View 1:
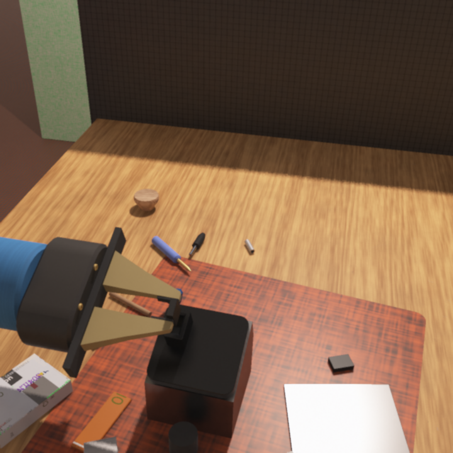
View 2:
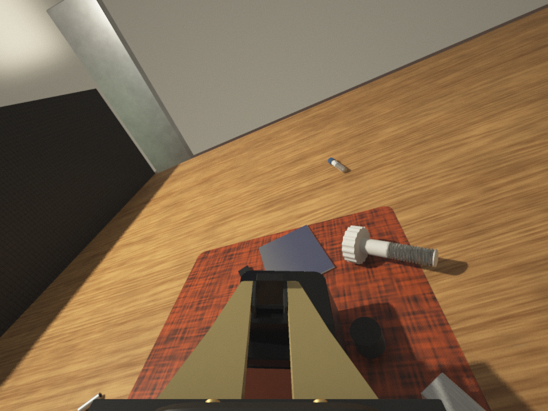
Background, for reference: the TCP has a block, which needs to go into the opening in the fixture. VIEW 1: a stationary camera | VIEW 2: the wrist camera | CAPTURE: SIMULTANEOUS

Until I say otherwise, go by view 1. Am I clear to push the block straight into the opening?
Yes. It's lined up and straight, so push it straight in.
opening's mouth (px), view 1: [177, 323]
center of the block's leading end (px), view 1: [175, 317]
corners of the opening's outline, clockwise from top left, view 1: [175, 313], [183, 314], [178, 333], [170, 331]
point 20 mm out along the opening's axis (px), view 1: [173, 312]
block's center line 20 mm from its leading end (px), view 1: [171, 306]
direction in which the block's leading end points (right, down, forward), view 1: [0.07, 0.54, 0.84]
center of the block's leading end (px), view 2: [269, 301]
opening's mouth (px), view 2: [269, 311]
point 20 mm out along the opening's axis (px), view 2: [269, 289]
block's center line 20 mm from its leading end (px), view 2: [270, 276]
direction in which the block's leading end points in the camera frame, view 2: [-0.02, 0.86, 0.51]
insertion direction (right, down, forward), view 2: [0.00, 0.85, 0.52]
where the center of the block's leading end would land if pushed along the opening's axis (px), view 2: [269, 311]
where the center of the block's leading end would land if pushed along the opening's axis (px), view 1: [177, 323]
